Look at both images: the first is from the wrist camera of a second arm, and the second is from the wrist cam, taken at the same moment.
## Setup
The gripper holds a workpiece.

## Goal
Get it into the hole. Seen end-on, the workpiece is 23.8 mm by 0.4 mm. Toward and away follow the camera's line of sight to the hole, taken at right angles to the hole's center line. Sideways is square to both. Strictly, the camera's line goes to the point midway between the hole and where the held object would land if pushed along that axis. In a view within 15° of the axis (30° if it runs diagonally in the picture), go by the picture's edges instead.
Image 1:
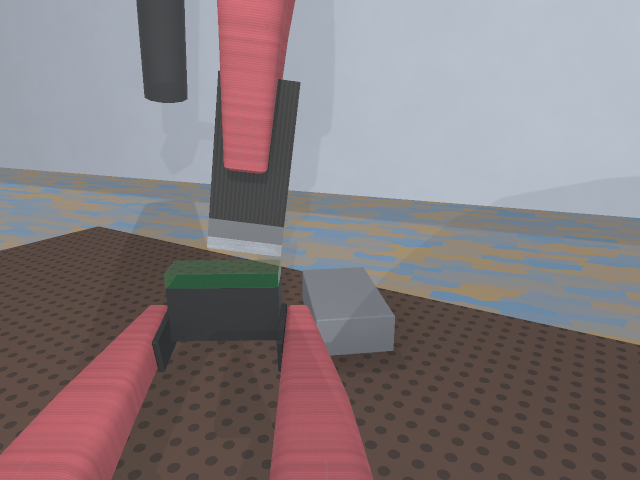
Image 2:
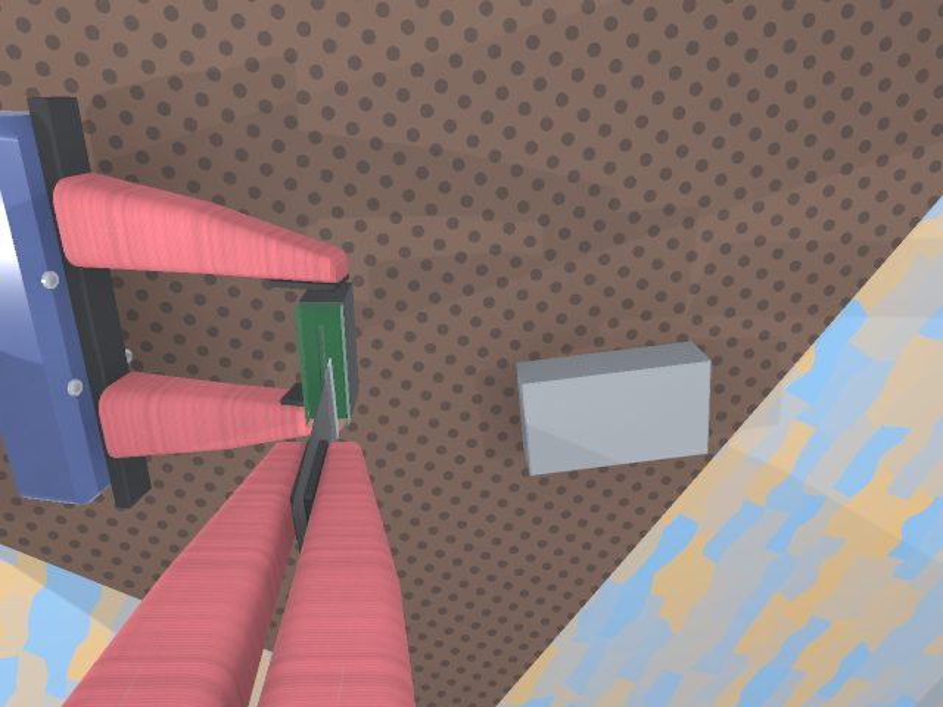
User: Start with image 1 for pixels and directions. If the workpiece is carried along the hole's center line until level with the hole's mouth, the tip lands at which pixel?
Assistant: [244, 262]
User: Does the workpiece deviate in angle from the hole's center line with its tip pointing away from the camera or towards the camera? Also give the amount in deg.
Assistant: 0 deg
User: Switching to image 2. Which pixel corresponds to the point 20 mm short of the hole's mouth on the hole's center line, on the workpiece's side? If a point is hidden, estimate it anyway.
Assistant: [306, 404]
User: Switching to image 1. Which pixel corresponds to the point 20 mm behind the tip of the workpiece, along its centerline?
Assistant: [249, 191]
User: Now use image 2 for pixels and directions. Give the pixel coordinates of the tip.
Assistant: [334, 396]
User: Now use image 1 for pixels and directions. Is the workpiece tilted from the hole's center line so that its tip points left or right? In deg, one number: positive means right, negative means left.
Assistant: -8
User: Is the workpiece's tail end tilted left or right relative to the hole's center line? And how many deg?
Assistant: right, 8 deg
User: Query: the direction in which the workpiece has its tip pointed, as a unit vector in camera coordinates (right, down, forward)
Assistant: [-0.13, 0.95, 0.29]
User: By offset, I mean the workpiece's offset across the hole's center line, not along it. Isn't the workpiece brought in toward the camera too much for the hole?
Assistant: No
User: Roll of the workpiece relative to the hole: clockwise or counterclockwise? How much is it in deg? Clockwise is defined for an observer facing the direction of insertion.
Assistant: 0 deg
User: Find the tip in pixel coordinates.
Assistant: [244, 252]
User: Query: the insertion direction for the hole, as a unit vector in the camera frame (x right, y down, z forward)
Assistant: [0.00, 0.95, 0.32]
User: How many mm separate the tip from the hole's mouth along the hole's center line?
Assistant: 3.4 mm
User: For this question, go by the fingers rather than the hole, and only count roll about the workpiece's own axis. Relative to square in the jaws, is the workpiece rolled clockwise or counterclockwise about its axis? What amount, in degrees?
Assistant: 0 deg
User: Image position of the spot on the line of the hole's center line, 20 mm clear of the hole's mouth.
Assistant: [219, 205]
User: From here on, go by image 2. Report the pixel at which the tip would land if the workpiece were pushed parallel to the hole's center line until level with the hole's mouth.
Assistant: [336, 390]
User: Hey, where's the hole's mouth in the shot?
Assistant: [322, 370]
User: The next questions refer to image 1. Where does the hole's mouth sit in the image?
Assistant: [224, 266]
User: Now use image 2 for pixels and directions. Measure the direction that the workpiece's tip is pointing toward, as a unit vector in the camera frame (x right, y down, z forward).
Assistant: [-0.05, -0.51, 0.86]
